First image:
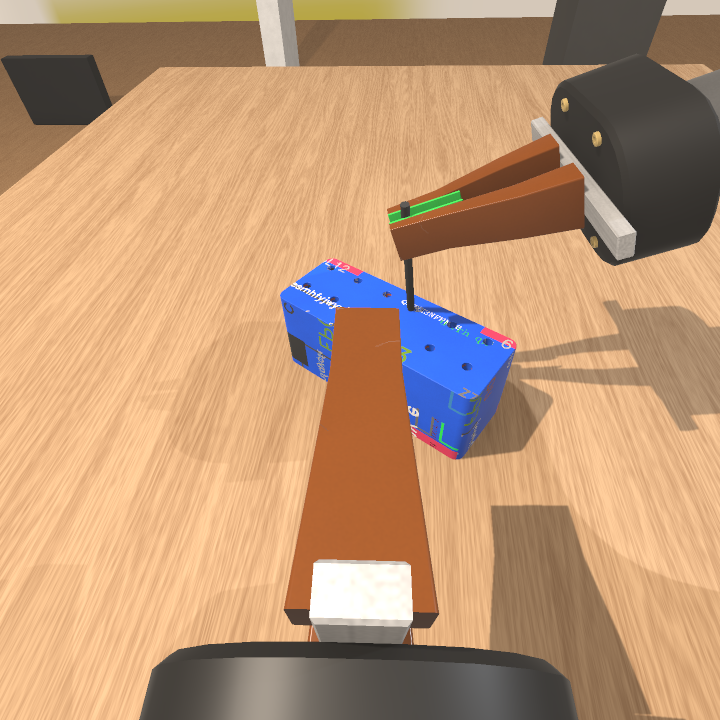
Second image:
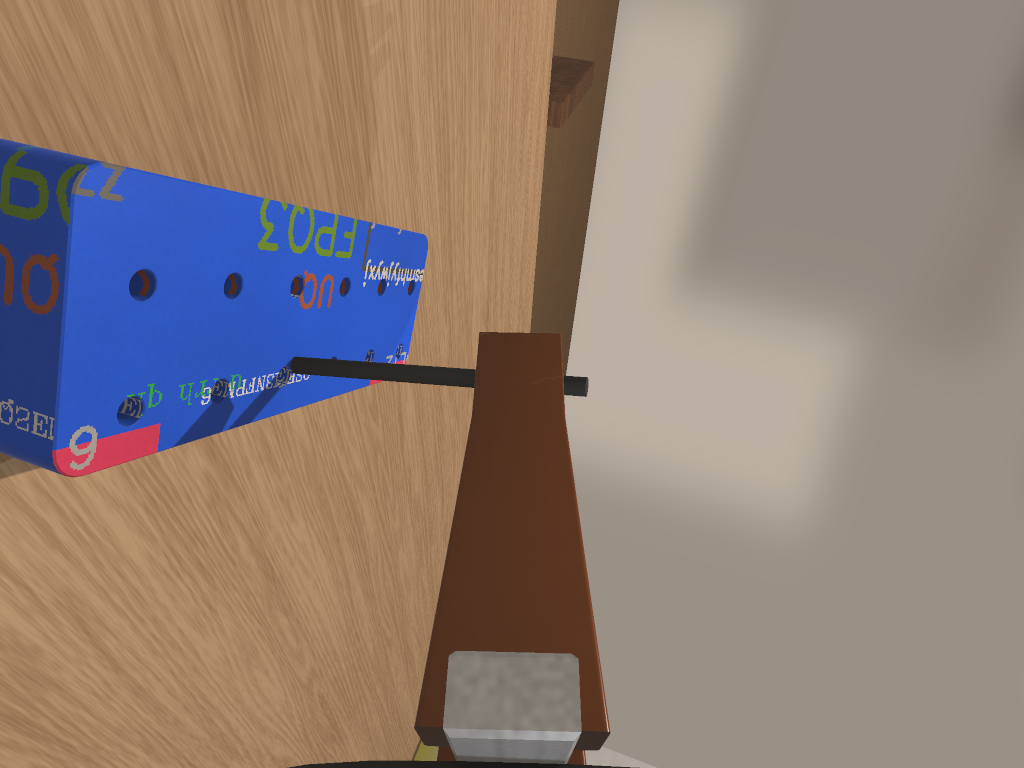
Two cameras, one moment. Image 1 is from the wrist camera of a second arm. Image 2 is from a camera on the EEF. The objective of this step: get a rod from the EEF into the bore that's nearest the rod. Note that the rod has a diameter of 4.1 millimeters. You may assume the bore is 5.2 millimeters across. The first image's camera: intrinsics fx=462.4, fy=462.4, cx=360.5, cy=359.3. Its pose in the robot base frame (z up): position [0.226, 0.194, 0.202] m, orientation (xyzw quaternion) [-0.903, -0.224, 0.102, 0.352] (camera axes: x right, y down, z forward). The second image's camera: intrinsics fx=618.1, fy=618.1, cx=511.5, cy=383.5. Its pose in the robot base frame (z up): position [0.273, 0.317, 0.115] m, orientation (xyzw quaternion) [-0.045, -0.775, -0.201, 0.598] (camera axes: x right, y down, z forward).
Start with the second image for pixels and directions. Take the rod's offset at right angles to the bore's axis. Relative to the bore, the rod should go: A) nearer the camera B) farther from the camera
A
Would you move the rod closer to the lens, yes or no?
Yes
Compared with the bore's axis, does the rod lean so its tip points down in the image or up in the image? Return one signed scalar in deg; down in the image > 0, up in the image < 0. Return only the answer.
10
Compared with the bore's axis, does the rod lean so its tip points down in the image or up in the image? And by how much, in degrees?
10° down
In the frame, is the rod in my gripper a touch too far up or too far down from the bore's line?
up
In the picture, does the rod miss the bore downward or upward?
It misses upward in the picture.
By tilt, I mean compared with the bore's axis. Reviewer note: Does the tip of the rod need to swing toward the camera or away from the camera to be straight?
The tip needs to swing 4° toward the camera.
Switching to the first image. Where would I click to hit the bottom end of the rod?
[411, 308]
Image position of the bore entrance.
[418, 308]
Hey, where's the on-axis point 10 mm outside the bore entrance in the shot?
[419, 294]
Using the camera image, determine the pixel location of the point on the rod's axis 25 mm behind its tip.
[409, 276]
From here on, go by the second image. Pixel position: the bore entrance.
[284, 377]
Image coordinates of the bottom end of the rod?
[295, 365]
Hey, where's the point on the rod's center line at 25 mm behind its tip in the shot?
[392, 372]
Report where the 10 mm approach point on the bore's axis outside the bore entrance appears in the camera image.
[322, 388]
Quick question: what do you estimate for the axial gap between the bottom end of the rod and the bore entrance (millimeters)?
0.5
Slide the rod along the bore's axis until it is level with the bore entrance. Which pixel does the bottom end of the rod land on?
[293, 364]
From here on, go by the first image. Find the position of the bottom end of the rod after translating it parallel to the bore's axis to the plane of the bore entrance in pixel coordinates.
[410, 309]
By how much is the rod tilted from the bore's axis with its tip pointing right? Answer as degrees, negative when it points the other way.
5
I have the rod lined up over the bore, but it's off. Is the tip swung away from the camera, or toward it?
Away from the camera.
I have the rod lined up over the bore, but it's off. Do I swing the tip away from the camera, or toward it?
Toward the camera.
